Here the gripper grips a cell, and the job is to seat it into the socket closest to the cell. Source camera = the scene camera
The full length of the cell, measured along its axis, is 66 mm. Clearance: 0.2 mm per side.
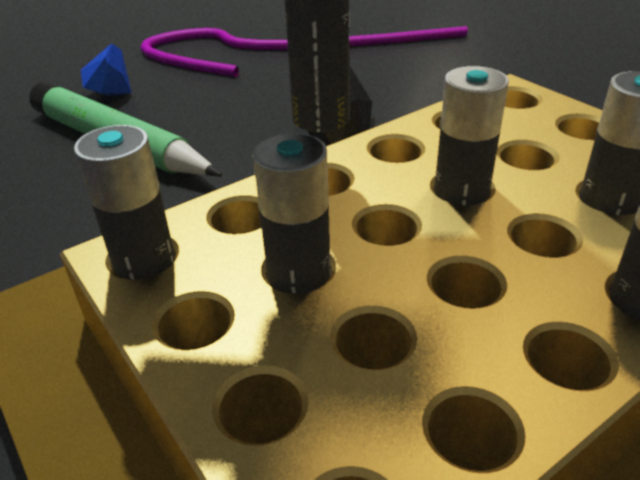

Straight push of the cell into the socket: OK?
Yes. It's lined up and straight, so guide it straight in.
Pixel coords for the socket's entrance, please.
(323, 178)
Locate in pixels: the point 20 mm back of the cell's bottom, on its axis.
(319, 58)
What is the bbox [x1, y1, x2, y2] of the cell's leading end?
[292, 106, 349, 132]
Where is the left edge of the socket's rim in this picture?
(295, 179)
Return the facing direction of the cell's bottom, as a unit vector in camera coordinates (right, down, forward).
[0.03, 0.78, 0.62]
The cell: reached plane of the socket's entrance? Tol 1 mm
No
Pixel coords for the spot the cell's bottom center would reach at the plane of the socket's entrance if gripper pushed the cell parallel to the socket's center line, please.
(323, 178)
